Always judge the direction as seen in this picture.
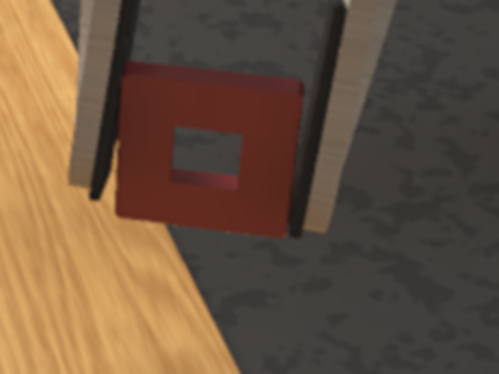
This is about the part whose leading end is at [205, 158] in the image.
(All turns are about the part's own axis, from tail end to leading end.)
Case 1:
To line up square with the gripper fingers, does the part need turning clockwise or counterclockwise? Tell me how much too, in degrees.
Clockwise, 4°
